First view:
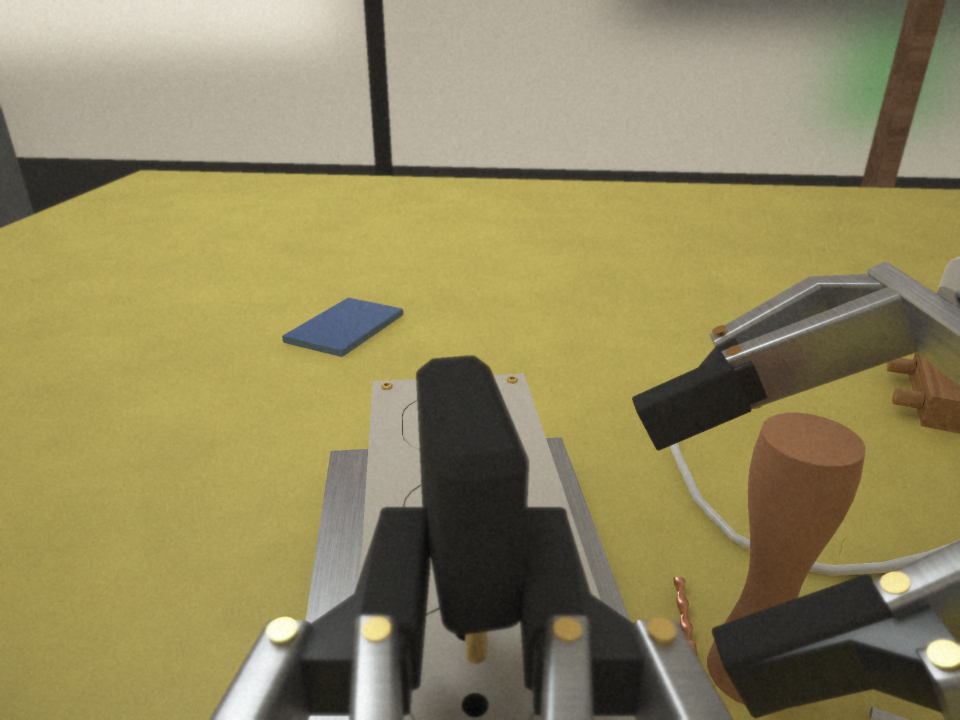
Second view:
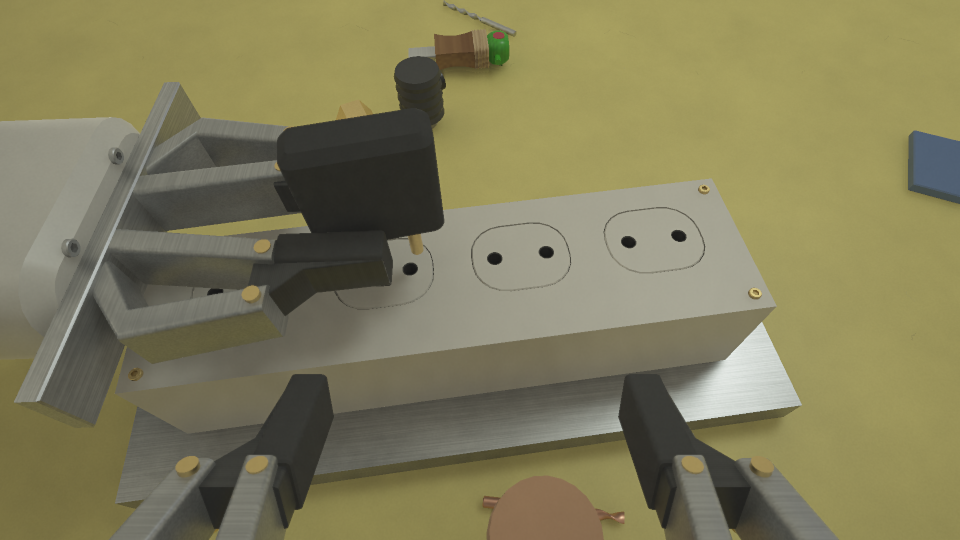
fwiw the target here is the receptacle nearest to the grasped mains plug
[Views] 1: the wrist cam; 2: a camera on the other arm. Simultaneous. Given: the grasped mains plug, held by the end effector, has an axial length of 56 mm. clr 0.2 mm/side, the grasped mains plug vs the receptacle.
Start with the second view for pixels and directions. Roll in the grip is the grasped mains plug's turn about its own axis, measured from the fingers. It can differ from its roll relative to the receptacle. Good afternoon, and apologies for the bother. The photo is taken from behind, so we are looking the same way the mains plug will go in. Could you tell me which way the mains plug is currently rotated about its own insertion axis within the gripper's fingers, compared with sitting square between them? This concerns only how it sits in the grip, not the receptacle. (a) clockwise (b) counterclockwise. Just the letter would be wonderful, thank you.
b

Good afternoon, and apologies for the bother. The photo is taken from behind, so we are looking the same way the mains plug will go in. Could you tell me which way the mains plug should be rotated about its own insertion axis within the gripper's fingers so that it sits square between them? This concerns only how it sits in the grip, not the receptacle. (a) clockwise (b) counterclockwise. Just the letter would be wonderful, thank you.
a

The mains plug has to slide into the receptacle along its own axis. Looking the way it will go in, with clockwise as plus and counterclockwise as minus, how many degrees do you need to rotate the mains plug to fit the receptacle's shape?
+4°

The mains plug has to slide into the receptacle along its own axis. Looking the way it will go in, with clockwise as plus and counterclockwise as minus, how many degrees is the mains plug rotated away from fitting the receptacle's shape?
-4°

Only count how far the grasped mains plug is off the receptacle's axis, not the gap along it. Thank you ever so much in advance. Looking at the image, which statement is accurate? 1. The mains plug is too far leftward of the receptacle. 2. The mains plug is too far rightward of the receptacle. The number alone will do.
2

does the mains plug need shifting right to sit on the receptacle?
no

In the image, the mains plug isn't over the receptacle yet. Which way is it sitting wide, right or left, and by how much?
Right, 3.9 mm
